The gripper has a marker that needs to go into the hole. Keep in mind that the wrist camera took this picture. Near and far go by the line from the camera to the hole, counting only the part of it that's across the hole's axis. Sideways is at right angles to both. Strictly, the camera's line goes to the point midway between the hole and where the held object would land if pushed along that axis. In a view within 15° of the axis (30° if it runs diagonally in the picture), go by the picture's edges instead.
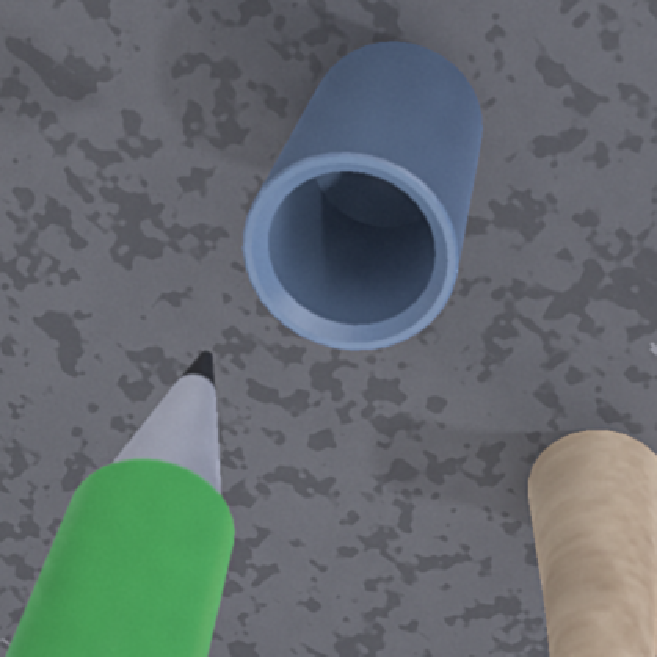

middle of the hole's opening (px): [349, 255]
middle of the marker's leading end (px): [206, 356]
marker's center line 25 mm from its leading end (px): [169, 470]
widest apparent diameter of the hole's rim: 171 px
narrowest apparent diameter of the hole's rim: 152 px
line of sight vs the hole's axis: 27°
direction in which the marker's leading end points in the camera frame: [0.03, -0.42, 0.91]
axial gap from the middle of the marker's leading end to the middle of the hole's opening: 17.3 mm
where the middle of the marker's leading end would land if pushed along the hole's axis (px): [236, 297]
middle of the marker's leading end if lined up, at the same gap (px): [328, 312]
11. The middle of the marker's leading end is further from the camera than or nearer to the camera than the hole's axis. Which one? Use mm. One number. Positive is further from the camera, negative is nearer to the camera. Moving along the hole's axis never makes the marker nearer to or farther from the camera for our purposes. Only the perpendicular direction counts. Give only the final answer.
13.2
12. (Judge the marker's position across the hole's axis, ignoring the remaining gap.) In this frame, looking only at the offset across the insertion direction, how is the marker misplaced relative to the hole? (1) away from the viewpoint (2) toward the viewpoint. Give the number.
1
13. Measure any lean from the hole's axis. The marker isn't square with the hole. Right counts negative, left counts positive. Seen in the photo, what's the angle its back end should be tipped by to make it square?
5°
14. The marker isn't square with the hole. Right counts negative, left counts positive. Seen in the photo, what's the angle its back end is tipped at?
-5°
